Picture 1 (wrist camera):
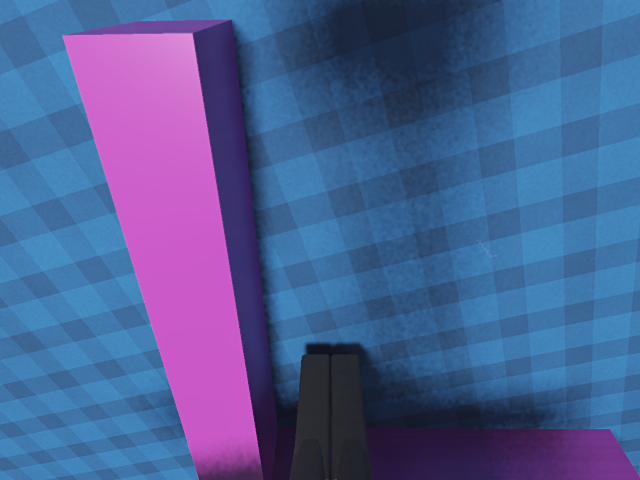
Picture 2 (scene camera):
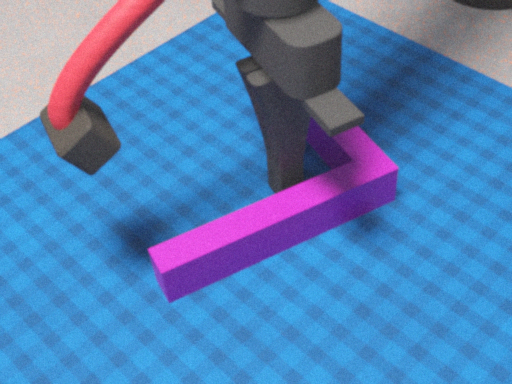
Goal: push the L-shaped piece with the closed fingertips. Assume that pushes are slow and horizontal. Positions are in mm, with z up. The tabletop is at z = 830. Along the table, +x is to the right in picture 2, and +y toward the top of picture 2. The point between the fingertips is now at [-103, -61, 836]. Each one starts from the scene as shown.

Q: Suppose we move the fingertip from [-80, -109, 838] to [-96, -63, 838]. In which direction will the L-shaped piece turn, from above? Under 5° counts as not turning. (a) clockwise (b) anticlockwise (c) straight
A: c

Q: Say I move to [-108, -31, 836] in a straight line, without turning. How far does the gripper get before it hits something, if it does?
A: All the way

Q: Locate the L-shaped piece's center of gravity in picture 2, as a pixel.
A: [296, 172]
